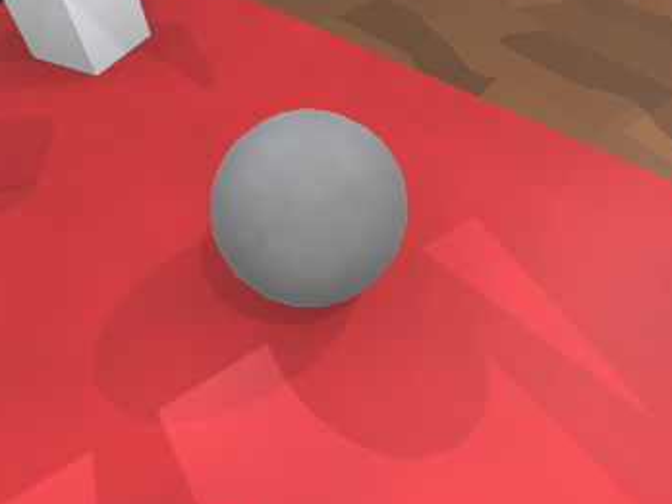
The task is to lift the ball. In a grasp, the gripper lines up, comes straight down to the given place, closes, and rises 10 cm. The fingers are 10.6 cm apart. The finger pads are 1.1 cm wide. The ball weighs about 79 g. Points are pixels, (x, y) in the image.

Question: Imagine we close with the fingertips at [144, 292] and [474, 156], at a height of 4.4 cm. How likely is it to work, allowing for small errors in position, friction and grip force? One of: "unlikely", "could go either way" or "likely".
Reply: could go either way
